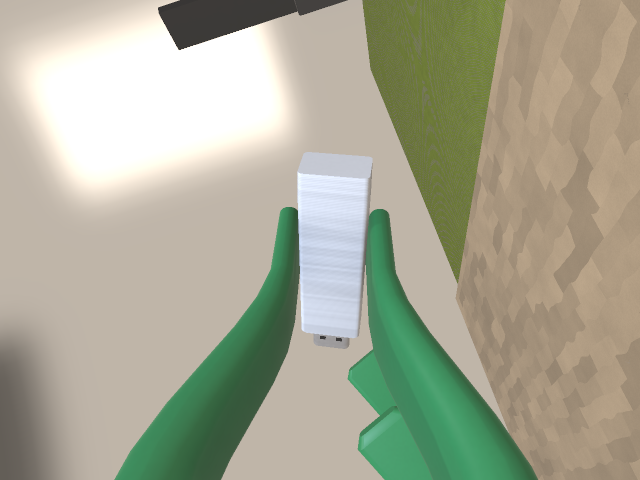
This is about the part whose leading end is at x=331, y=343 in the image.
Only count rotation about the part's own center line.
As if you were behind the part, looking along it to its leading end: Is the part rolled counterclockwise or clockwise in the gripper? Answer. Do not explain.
Clockwise

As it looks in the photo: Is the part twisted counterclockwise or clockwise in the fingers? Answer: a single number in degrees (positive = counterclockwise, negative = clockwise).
-6

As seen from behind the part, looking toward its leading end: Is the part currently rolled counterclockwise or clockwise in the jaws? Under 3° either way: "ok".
Clockwise

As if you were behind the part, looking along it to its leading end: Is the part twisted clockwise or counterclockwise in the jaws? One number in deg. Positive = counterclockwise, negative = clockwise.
-6
